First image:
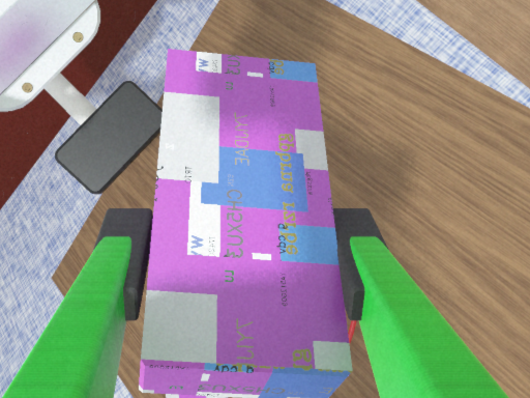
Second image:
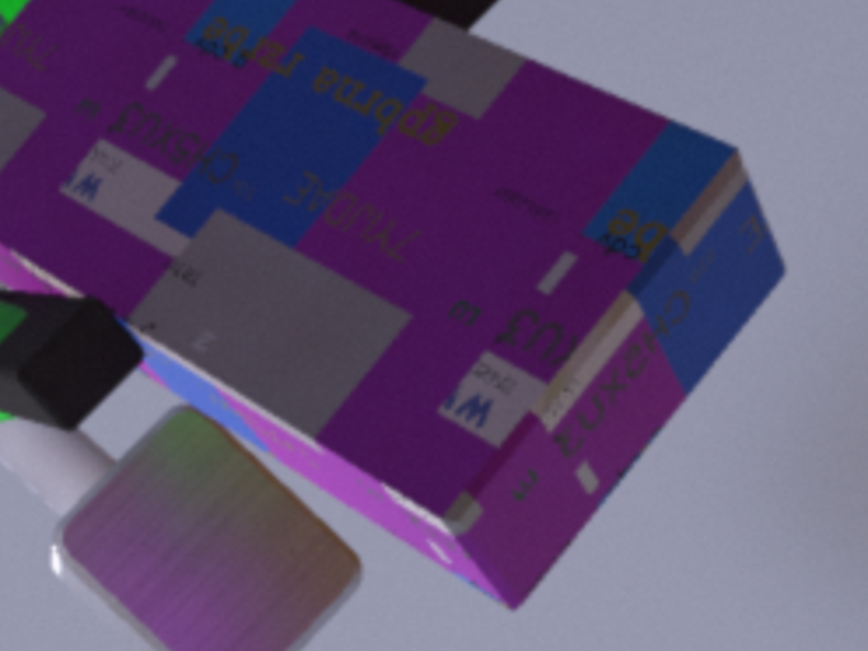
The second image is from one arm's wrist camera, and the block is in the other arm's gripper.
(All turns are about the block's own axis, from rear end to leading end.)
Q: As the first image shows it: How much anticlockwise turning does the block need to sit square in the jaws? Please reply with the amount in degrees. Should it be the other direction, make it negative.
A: 6.9
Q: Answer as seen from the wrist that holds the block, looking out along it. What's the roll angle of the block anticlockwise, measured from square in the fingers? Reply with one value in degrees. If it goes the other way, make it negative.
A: -6.9
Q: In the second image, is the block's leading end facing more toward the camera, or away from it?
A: toward
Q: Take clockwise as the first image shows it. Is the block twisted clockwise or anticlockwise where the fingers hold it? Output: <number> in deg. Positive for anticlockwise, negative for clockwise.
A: -6.9
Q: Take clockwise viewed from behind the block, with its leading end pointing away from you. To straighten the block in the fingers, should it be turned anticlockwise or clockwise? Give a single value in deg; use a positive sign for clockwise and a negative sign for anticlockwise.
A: -6.9
